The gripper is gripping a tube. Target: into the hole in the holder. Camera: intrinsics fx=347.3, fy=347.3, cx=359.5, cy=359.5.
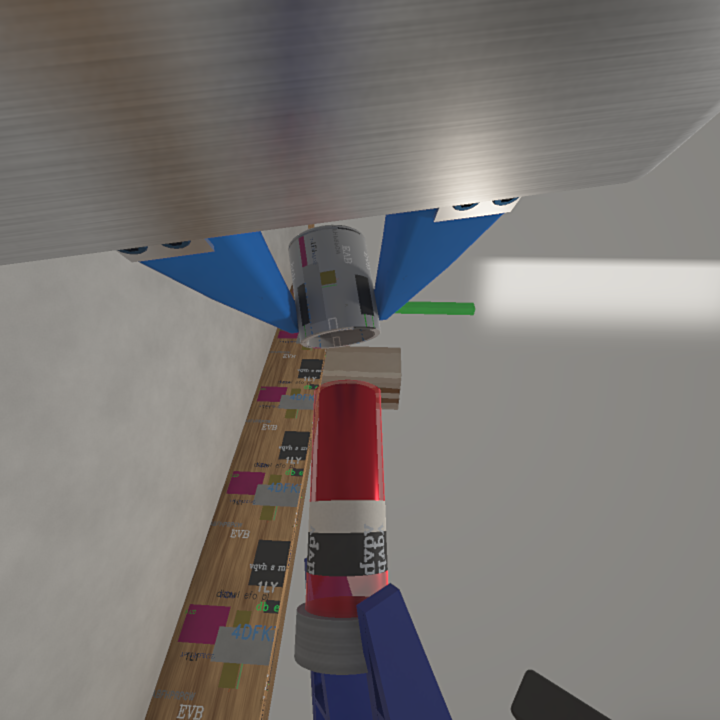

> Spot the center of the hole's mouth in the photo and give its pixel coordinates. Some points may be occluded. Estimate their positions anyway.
(341, 339)
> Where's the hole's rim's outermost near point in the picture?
(340, 330)
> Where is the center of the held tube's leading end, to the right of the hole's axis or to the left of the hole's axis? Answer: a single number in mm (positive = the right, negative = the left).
-1
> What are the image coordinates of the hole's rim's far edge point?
(342, 345)
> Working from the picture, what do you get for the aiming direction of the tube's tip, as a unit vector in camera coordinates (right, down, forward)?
[-0.01, -0.91, 0.41]
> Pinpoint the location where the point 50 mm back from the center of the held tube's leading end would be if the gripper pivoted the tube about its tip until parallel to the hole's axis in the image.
(365, 510)
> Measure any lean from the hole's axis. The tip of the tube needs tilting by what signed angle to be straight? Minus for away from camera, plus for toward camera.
+15°
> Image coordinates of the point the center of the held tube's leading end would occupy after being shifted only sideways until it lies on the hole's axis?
(348, 389)
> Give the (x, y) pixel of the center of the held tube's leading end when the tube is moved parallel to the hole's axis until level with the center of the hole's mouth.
(340, 341)
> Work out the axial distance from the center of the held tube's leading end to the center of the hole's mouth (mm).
22 mm
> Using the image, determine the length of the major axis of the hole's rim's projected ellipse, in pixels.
69 px
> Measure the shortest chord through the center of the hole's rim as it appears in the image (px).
15 px
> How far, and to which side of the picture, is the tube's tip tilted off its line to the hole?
8° to the right
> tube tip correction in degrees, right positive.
-8
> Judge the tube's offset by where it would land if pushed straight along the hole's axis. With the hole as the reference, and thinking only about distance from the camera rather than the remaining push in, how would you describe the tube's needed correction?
Closer to the camera
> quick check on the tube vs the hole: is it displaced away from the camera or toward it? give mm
away from the camera, 4 mm
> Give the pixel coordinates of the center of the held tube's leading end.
(347, 390)
